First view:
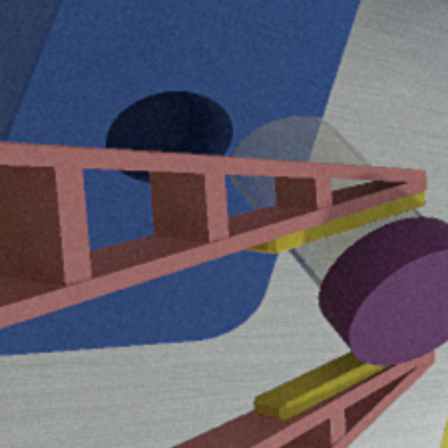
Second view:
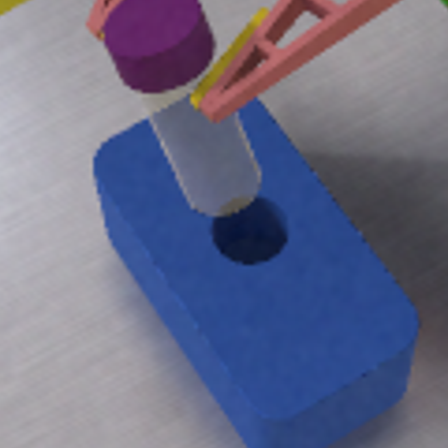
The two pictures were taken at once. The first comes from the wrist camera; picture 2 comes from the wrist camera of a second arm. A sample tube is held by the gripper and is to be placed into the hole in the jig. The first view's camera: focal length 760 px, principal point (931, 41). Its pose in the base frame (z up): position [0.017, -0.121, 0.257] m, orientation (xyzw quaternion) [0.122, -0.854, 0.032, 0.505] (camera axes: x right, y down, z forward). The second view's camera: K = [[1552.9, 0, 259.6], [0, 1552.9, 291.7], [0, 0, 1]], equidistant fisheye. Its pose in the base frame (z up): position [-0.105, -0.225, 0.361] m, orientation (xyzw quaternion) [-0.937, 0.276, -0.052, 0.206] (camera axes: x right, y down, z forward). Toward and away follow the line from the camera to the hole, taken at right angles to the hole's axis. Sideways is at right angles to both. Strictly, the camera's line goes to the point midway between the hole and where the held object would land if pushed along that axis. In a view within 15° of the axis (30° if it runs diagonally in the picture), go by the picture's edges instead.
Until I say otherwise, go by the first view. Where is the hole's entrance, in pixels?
(172, 137)
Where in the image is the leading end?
(285, 153)
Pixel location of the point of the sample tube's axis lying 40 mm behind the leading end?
(416, 297)
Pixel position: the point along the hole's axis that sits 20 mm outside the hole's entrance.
(223, 154)
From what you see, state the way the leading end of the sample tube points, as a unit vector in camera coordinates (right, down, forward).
[-0.80, -0.41, 0.44]
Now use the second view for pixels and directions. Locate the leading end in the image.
(225, 188)
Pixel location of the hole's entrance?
(250, 229)
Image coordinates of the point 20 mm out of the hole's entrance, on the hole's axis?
(248, 180)
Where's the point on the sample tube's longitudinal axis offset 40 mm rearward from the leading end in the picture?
(155, 30)
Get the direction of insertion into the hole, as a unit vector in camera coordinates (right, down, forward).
[0.02, 0.42, 0.91]
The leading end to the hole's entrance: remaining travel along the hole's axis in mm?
24.7 mm
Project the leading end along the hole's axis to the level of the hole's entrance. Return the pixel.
(230, 249)
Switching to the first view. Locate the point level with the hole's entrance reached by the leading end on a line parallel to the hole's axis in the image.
(219, 133)
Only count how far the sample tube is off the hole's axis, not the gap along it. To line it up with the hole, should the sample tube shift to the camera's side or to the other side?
the camera's side
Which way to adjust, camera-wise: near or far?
Near.
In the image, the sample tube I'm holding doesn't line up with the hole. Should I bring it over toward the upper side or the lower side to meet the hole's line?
lower
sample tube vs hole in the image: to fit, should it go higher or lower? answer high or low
low
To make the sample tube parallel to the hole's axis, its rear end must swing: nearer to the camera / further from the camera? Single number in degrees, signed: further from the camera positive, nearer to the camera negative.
-10
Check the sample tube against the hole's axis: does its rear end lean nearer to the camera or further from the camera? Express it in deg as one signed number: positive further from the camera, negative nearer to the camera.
10
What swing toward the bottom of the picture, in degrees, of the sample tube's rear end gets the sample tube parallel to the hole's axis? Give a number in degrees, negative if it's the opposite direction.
-17
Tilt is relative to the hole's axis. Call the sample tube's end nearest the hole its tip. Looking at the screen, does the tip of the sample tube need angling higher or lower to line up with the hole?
Lower
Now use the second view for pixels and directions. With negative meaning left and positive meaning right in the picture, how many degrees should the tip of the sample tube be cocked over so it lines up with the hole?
-14°
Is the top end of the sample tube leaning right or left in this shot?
Left.
